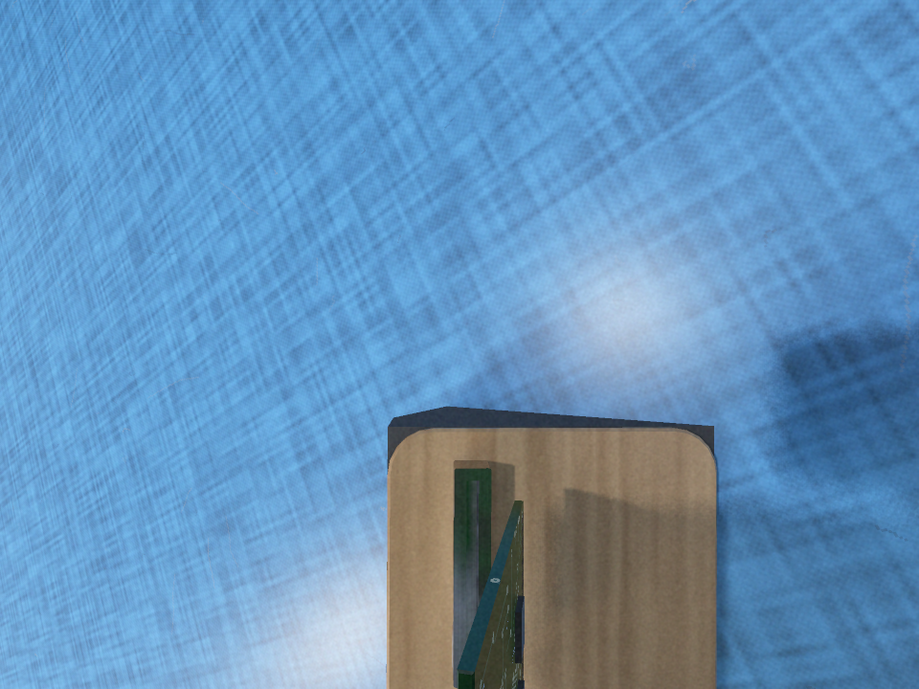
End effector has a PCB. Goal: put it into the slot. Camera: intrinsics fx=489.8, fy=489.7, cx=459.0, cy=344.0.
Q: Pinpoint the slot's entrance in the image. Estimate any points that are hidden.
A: (472, 577)
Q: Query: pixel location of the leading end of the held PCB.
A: (519, 603)
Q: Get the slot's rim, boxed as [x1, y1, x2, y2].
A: [465, 480, 478, 675]
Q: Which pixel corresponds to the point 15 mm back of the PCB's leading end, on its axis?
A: (510, 652)
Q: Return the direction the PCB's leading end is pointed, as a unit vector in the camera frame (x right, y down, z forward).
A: [0.21, 0.01, 0.98]
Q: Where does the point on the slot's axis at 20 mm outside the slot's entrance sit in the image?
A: (480, 636)
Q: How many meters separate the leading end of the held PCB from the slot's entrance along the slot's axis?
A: 0.0086 m
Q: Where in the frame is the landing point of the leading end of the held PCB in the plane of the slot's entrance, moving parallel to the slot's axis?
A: (512, 581)
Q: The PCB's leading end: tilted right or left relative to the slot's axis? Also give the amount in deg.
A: 14° right
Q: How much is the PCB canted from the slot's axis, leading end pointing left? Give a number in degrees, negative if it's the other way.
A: -14
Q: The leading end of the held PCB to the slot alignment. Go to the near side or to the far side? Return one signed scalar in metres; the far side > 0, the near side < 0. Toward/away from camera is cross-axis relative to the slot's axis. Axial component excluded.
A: -0.0027
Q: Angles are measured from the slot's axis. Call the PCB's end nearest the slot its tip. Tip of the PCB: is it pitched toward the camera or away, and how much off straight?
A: Away, 4°
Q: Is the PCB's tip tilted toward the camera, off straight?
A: No.
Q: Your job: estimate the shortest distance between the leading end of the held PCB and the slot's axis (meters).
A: 0.0083
